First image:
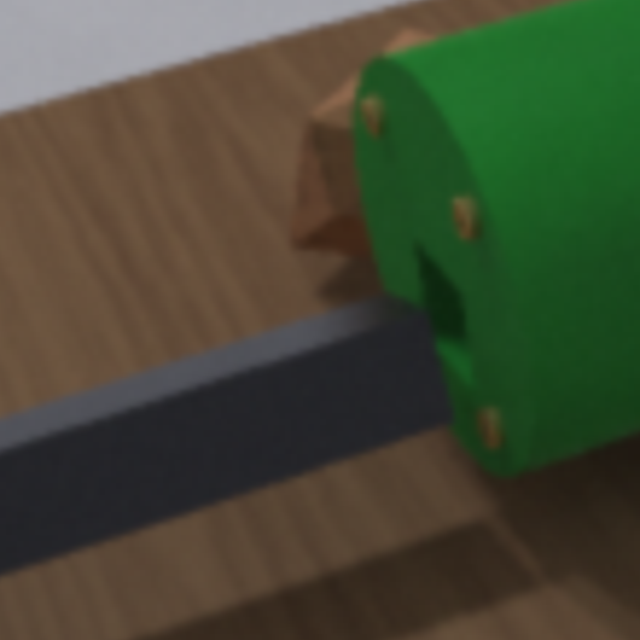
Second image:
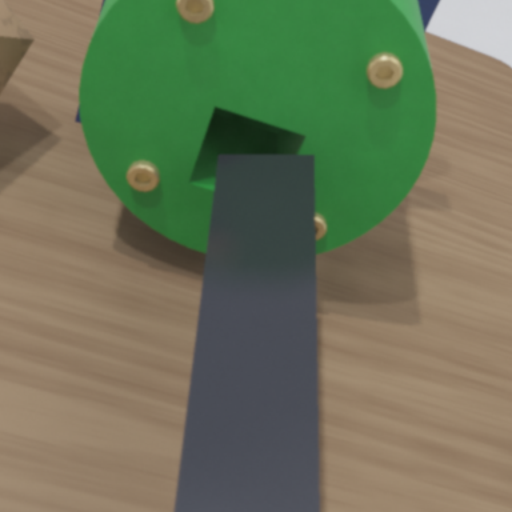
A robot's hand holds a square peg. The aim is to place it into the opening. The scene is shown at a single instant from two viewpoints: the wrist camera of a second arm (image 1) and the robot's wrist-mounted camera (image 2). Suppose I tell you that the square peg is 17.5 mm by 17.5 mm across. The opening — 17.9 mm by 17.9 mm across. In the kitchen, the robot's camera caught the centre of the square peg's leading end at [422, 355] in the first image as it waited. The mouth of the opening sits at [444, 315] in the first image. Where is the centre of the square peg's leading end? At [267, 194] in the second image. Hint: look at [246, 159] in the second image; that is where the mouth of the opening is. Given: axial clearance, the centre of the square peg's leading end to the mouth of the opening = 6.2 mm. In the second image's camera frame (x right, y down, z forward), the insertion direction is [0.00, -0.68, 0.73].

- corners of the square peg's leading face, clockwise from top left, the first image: [389, 291], [427, 309], [456, 422], [417, 399]
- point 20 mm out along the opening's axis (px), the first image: [321, 356]
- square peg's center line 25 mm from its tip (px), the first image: [265, 408]
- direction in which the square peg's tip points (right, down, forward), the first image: [0.90, -0.29, 0.33]
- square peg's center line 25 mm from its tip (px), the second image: [263, 280]
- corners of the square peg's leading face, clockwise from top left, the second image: [218, 154], [314, 154], [313, 231], [224, 231]
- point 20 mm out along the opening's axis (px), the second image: [240, 222]
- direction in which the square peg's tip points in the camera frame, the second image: [0.00, -0.68, 0.73]
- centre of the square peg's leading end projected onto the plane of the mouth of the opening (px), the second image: [268, 176]
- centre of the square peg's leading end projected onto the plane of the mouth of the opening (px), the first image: [459, 343]
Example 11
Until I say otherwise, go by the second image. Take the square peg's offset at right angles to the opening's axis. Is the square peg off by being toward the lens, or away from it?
Away from the lens, 3.3 mm.
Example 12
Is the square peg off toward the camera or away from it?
away
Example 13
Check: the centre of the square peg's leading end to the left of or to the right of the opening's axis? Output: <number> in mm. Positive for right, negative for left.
4.5
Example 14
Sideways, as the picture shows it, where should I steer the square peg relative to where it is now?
Further left
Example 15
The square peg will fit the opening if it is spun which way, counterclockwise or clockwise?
clockwise
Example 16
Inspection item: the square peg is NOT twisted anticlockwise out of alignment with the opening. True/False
False
